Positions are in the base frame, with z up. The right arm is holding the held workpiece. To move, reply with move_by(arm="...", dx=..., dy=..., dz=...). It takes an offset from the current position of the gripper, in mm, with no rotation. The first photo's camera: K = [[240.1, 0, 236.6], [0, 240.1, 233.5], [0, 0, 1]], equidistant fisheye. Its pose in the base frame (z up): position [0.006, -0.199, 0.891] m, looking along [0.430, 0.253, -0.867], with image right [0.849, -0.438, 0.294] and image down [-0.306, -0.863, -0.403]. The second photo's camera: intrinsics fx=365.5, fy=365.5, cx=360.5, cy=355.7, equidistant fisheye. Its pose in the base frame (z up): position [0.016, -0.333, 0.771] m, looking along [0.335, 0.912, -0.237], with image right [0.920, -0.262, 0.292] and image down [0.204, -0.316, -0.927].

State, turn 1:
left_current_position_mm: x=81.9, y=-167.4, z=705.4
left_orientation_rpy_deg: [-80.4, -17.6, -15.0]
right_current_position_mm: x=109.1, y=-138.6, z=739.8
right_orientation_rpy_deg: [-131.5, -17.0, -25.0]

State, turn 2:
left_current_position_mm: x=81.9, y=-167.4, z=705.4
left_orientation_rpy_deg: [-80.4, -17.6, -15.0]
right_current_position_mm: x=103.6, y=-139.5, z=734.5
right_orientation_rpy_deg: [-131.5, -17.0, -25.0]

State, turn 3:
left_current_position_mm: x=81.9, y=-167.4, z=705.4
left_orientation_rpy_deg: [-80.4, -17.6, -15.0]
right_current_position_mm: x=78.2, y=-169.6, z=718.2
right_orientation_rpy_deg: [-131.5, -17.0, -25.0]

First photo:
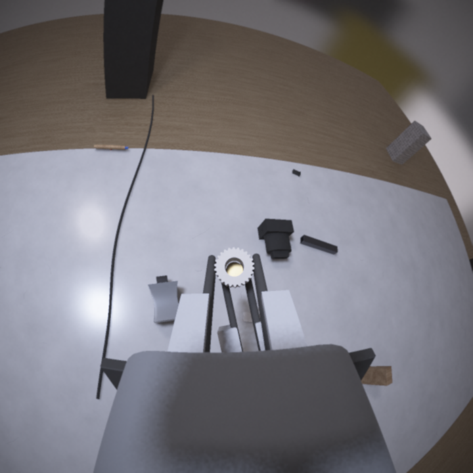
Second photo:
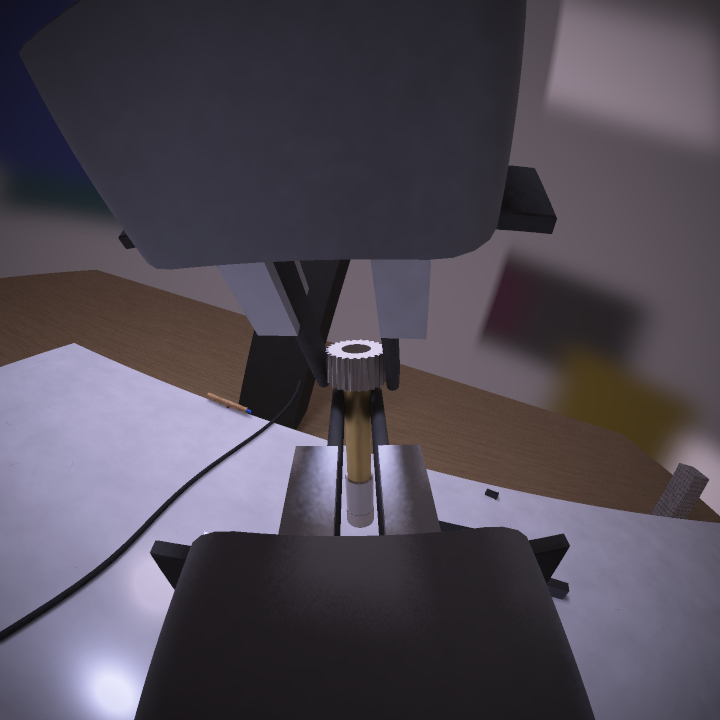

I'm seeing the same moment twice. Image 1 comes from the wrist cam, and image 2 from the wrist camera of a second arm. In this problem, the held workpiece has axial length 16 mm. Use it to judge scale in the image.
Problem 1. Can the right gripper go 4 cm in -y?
move_by(arm="right", dx=0.0, dy=-40.0, dz=0.0)
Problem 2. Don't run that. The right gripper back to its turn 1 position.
move_by(arm="right", dx=30.9, dy=31.0, dz=21.6)
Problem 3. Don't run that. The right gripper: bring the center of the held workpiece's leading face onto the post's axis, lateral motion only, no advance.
move_by(arm="right", dx=-0.1, dy=0.0, dz=0.0)
